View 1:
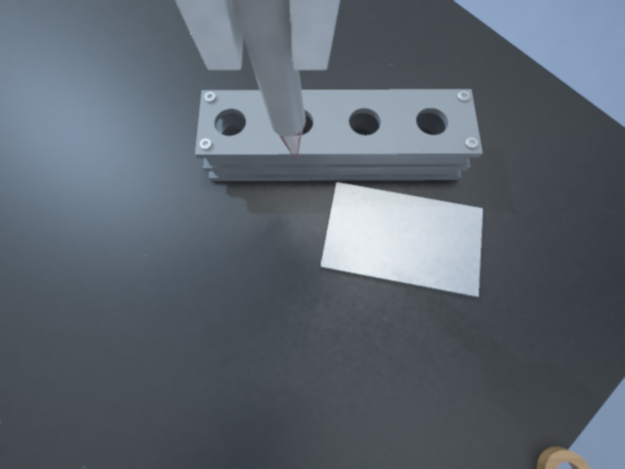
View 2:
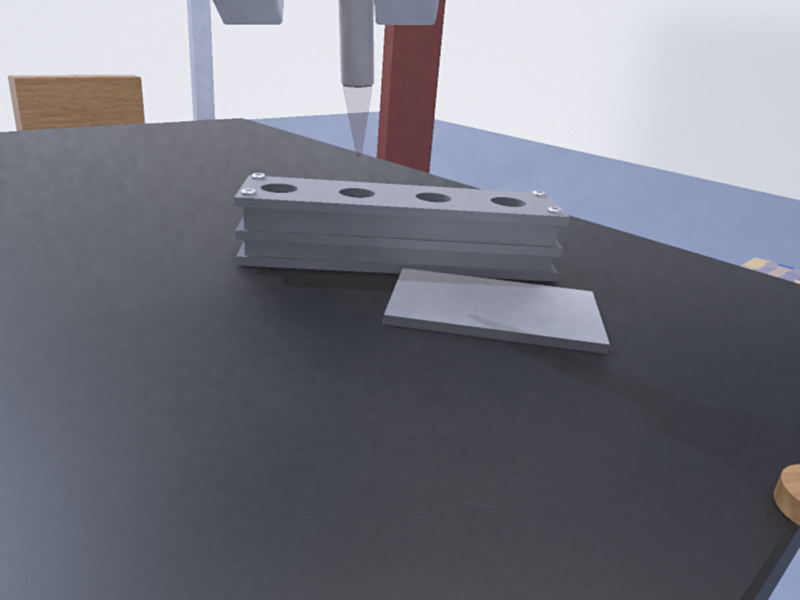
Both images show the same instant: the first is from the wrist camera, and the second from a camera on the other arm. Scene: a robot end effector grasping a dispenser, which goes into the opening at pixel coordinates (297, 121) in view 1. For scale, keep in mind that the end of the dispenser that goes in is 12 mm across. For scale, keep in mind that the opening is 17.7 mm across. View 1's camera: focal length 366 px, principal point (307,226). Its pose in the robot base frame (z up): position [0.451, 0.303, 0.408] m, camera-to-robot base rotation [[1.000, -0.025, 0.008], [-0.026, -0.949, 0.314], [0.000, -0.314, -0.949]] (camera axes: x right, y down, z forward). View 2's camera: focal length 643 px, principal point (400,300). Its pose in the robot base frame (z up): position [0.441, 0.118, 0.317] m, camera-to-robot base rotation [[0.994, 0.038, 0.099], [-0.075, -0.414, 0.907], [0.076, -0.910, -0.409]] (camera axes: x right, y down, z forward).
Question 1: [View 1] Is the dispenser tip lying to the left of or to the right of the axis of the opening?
Left
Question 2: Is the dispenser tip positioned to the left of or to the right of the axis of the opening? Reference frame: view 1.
Left
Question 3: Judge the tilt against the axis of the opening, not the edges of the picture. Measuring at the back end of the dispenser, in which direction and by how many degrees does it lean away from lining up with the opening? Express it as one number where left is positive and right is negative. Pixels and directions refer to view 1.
+4.0°
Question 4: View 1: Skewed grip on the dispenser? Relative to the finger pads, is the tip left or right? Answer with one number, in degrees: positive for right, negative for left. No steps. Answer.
3.9
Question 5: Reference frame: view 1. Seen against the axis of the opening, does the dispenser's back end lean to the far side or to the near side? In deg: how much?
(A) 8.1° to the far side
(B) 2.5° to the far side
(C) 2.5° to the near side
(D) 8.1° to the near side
C
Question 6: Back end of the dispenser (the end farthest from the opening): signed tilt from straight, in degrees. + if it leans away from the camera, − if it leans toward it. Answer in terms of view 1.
-2.5°
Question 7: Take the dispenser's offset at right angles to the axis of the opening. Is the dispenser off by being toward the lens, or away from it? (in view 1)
Toward the lens, 35 mm.
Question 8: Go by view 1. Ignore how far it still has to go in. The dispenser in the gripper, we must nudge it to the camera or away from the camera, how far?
Away from the camera, 35 mm.
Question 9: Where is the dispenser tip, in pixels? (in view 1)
(295,155)
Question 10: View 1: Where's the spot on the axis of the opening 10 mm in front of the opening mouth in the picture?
(297,110)
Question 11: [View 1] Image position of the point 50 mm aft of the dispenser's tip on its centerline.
(280,85)
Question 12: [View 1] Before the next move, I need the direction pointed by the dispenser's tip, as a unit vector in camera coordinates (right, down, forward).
[0.07, 0.27, 0.96]
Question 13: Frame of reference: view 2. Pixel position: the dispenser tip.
(359,156)
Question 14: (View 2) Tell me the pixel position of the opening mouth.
(357,192)
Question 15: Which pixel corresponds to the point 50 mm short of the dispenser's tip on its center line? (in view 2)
(356,25)
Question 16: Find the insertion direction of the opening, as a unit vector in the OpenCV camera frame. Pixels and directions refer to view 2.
[-0.08, 0.91, 0.41]
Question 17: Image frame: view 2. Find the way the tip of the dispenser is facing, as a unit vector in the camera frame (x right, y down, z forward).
[-0.01, 0.89, 0.46]
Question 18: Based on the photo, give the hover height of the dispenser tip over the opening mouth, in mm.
25 mm
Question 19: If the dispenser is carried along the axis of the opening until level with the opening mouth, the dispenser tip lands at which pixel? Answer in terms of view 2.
(356,213)
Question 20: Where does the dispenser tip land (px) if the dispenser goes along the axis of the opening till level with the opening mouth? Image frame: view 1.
(297,179)
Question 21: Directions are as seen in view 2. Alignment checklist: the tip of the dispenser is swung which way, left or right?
right
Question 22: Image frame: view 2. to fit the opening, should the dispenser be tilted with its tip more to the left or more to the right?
left
